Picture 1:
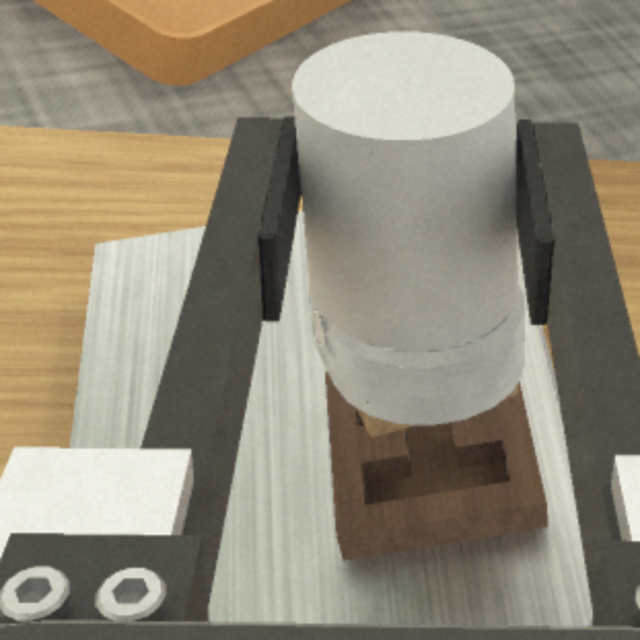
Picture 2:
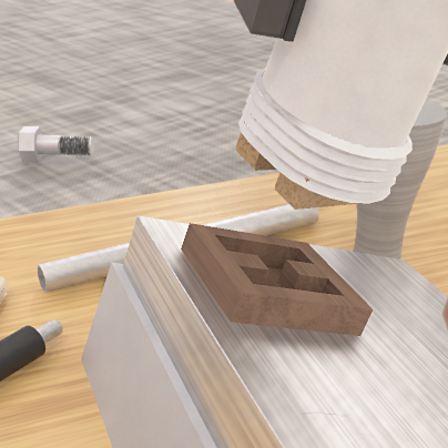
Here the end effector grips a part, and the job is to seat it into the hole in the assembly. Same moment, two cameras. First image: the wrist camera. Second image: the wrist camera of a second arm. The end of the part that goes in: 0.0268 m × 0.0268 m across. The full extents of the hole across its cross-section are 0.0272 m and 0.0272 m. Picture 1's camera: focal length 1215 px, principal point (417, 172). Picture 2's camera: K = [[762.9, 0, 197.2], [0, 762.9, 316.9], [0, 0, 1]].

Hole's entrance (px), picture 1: (429, 433)
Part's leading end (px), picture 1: (417, 371)
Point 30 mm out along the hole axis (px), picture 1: (411, 330)
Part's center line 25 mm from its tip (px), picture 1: (411, 254)
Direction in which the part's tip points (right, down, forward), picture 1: [0.04, 0.86, 0.51]
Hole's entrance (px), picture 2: (278, 264)
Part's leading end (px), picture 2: (303, 177)
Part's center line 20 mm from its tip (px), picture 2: (334, 105)
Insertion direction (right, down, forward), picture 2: [-0.30, 0.85, 0.44]
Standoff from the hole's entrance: 23.2 mm
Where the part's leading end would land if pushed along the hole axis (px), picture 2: (272, 258)
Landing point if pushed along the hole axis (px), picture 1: (431, 449)

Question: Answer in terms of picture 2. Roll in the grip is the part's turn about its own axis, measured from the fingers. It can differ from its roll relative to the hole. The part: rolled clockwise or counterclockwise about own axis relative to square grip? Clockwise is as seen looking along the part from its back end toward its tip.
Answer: Counterclockwise

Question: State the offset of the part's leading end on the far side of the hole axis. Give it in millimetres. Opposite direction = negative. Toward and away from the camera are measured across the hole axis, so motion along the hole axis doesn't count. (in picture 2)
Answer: 3.2

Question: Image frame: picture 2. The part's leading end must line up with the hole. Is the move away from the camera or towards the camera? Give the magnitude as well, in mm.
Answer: Towards, 3.2 mm

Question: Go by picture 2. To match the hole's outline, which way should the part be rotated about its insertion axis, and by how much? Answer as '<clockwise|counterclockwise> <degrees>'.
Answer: clockwise 15

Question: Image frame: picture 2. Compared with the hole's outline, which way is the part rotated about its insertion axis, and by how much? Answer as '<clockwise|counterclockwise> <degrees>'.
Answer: counterclockwise 15

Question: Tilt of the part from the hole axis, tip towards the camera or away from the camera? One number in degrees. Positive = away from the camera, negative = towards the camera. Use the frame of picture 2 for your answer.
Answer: 12

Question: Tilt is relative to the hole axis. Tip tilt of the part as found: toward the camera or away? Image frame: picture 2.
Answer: As found, the tip is tilted 12° away from the camera.

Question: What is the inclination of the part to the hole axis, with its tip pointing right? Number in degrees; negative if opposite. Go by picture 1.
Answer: -5
